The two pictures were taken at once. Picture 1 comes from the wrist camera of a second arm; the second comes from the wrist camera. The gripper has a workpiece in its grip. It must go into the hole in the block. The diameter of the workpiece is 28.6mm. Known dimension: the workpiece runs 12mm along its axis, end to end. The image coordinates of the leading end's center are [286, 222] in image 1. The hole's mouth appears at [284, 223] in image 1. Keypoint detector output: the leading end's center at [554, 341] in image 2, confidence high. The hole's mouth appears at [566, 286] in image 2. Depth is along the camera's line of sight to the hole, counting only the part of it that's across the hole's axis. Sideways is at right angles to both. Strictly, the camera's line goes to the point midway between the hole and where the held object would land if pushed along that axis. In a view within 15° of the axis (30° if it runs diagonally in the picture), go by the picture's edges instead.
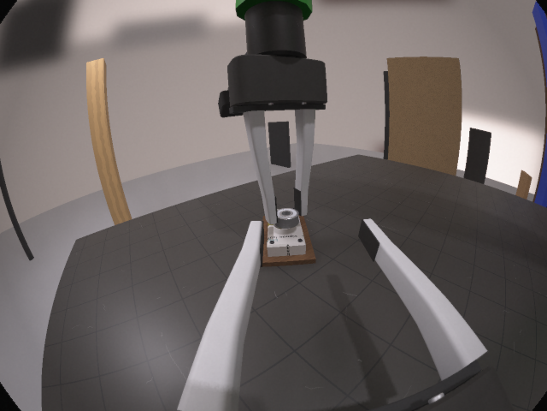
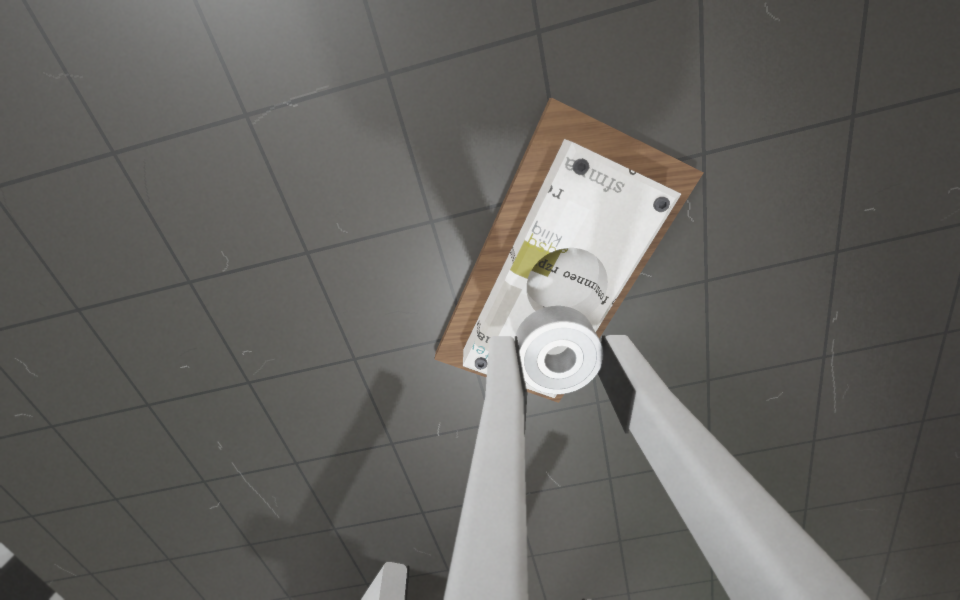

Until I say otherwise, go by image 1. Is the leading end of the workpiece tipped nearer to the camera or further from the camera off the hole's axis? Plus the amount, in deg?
0 deg
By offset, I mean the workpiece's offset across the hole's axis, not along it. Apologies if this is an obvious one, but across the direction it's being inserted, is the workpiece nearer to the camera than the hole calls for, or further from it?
nearer
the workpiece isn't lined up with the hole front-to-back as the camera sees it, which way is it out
forward, toward the camera
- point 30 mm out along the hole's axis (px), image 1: [283, 201]
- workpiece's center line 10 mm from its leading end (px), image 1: [286, 214]
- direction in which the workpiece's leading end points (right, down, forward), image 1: [0.06, 0.92, 0.40]
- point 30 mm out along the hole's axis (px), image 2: [587, 326]
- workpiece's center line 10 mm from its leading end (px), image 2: [559, 356]
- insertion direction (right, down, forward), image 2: [-0.01, -0.42, 0.91]
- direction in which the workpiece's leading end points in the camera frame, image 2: [-0.01, -0.42, 0.91]
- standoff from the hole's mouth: 10.6 mm
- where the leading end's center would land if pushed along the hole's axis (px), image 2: [549, 327]
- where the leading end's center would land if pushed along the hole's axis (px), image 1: [287, 230]
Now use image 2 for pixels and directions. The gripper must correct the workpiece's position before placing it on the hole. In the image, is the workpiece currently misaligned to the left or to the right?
To the left
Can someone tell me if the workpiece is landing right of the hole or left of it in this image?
It's landing left of it.
